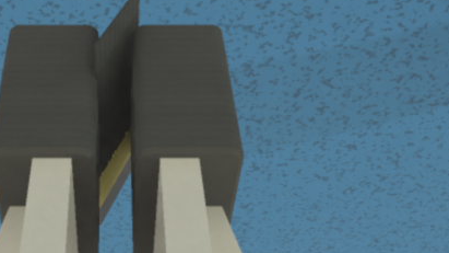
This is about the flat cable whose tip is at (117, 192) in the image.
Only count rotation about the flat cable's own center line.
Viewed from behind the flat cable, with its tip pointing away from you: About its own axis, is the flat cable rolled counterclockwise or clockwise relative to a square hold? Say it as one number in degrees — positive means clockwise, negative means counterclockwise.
24
